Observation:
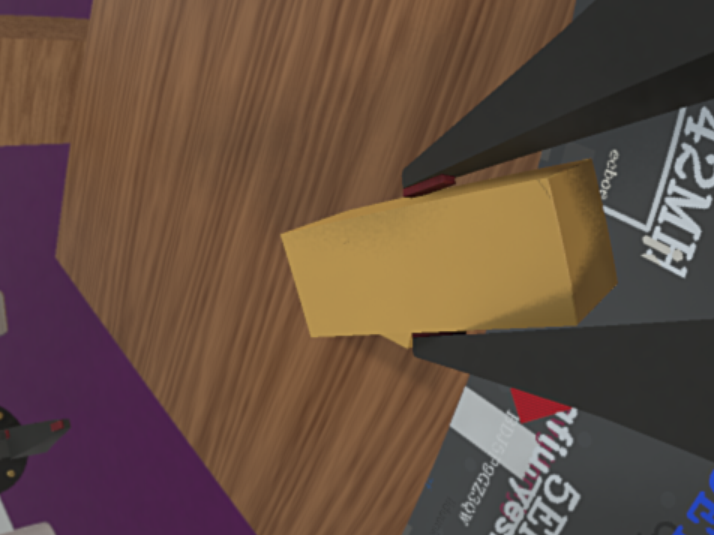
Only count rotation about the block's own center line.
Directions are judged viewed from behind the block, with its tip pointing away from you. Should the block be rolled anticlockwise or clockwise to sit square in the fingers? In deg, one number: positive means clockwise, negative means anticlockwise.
20
